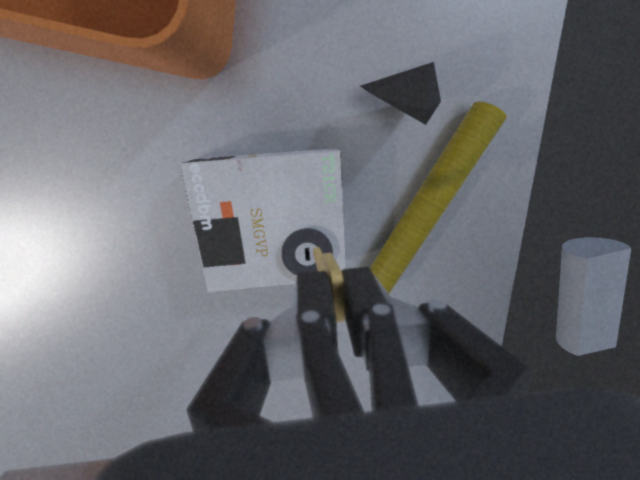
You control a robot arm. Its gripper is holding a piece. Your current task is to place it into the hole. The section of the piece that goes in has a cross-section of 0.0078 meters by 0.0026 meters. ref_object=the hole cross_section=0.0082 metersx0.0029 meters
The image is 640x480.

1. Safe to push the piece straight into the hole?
No. Tilt the piece's rear end 7 deg to the left, pivoting on its tip. Move the piece 4.3 mm to the left and 11.3 mm further from the camera. Then push it straight in.
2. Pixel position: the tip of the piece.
(315, 252)
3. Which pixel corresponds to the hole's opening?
(307, 254)
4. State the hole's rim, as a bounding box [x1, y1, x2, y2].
[304, 247, 310, 261]
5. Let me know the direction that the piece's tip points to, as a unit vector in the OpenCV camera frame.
[-0.19, -0.33, 0.92]
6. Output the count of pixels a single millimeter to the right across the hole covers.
1.8
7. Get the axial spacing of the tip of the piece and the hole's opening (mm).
26.5
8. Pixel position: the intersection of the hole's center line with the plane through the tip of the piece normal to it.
(309, 275)
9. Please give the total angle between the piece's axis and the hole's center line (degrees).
7
